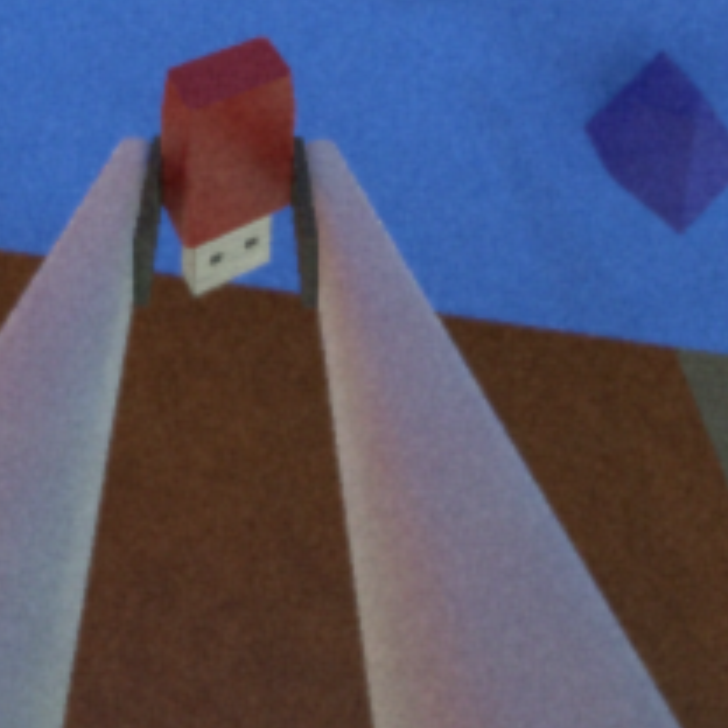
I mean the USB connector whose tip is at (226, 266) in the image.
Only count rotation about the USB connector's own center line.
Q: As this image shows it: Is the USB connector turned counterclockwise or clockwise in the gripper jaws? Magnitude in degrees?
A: 27° counterclockwise
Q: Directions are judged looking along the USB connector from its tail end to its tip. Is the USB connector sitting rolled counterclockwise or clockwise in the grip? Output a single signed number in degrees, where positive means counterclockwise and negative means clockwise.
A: 27
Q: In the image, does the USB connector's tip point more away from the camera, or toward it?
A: Away
